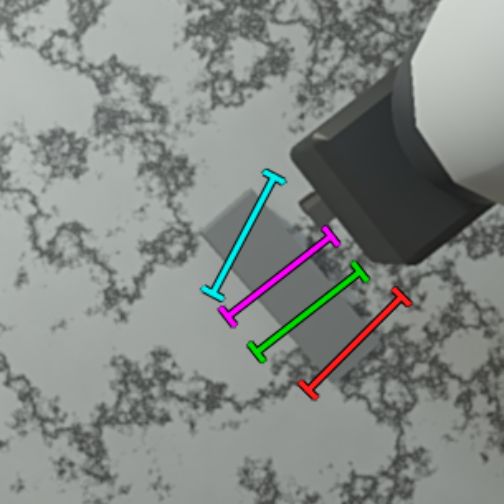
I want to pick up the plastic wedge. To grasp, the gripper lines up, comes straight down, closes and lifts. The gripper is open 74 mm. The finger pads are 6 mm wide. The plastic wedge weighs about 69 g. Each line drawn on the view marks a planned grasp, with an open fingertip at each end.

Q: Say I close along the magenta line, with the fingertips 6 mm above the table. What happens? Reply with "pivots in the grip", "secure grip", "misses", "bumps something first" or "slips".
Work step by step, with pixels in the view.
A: Open fingertips: (227, 316) and (331, 236)
Way in: clear.
The fingers overlap it by 16 mm from their tips.
Width at the pads: 35 mm
Once gripped, the pads press on it head-on.
Weight: about 69 g
Center of mass: (272, 266), 8 mm horizontally from the middle of where it's gripped
The pads can hold that.
Answer: secure grip
